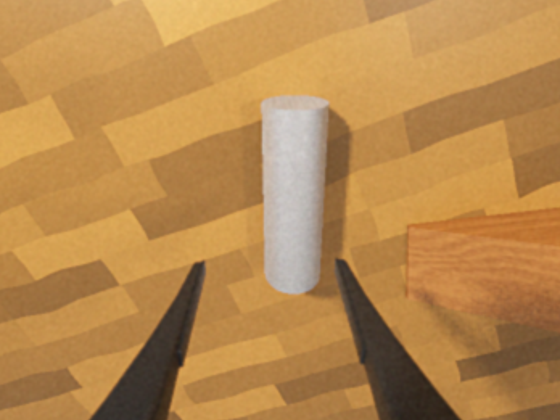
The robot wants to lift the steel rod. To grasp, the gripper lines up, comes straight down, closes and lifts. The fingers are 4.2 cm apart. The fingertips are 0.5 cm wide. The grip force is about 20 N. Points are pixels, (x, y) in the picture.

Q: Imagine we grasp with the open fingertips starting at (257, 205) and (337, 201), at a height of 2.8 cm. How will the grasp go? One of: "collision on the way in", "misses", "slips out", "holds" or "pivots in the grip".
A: slips out
